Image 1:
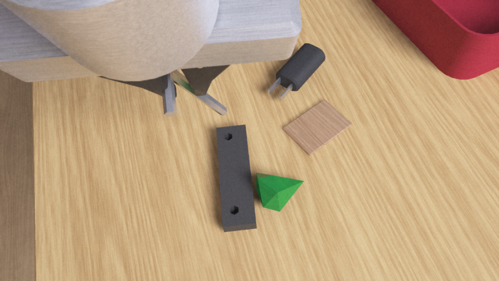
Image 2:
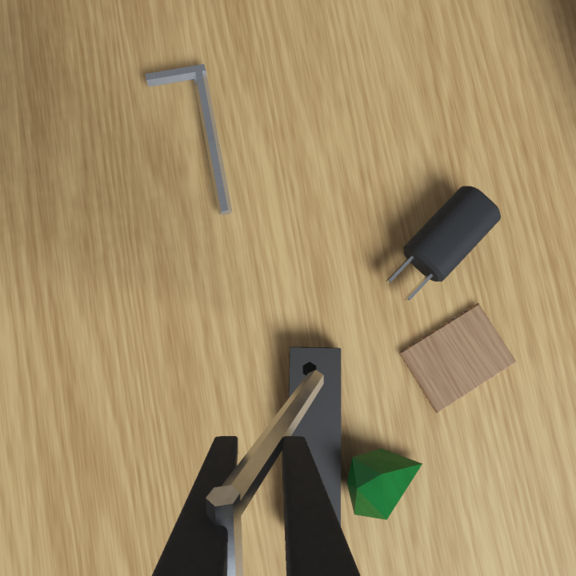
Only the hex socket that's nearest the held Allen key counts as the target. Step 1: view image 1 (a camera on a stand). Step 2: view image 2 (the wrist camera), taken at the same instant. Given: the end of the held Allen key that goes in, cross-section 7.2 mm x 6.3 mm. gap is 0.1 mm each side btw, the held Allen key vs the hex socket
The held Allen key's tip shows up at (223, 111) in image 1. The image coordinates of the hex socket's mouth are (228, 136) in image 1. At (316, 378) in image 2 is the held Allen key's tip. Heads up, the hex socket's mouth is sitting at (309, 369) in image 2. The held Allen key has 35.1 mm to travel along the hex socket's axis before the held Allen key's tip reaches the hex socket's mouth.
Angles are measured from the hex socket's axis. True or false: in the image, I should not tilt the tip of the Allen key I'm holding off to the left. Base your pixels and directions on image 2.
False

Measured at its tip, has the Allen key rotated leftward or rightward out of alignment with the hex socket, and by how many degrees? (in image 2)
Rightward, 19.4°

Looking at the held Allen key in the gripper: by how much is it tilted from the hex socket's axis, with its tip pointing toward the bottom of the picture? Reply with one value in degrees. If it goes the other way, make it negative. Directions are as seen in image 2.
-14.1

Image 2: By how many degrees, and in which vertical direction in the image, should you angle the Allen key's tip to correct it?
14.1° down
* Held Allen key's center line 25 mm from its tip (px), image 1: (208, 100)
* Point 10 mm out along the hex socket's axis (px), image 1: (227, 129)
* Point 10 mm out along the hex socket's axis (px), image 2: (311, 371)
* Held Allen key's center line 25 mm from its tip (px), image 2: (297, 404)
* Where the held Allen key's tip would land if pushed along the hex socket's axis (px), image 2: (309, 369)
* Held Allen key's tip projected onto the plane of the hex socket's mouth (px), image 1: (228, 136)
